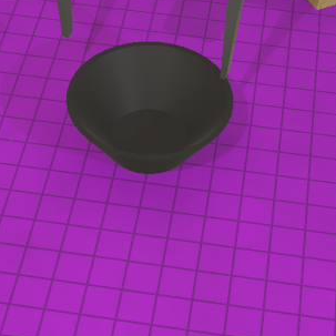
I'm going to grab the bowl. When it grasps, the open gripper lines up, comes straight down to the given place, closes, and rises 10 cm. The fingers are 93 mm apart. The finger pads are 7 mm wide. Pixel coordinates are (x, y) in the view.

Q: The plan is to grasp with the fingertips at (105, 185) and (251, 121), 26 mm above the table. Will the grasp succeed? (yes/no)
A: no
